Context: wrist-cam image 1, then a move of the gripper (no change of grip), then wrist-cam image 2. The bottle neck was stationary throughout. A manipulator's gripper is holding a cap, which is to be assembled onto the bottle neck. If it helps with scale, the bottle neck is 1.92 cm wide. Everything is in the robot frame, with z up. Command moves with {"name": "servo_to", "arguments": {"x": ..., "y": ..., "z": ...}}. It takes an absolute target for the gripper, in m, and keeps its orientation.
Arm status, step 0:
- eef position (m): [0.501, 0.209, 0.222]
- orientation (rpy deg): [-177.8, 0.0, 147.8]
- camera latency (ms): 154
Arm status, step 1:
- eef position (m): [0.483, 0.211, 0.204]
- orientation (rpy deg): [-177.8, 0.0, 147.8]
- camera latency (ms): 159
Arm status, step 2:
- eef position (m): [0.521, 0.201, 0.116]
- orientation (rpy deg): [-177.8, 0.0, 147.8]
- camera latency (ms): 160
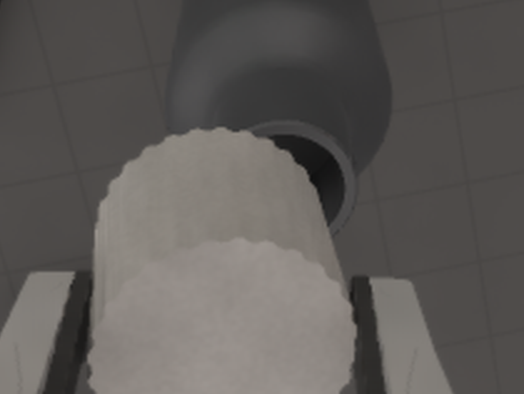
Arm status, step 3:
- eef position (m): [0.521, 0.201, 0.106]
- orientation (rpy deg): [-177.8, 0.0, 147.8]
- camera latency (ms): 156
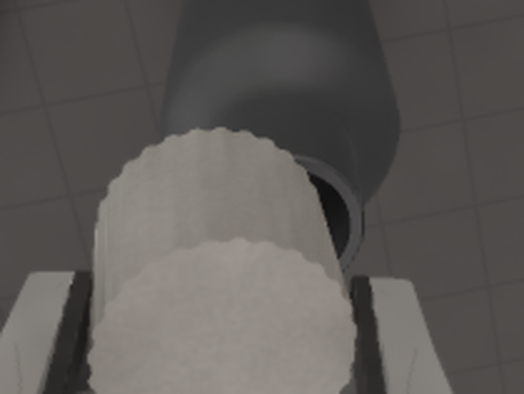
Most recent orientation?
[-177.8, 0.0, 147.8]
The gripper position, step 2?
[0.521, 0.201, 0.116]
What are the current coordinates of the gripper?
[0.521, 0.201, 0.106]
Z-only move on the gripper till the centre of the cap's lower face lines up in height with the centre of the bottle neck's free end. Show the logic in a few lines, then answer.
Now at [0.521, 0.201, 0.106]
Move by [0.000, 0.000, -0.007]
x: 0.521 + 0.000 = 0.521
y: 0.201 + 0.000 = 0.201
z: 0.106 - 0.007 = 0.099
Answer: {"name": "servo_to", "arguments": {"x": 0.521, "y": 0.201, "z": 0.099}}
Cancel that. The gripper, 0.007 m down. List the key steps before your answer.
Now at [0.521, 0.201, 0.106]
Move by [0.000, 0.000, -0.007]
x: 0.521 + 0.000 = 0.521
y: 0.201 + 0.000 = 0.201
z: 0.106 - 0.007 = 0.099
Answer: {"name": "servo_to", "arguments": {"x": 0.521, "y": 0.201, "z": 0.099}}
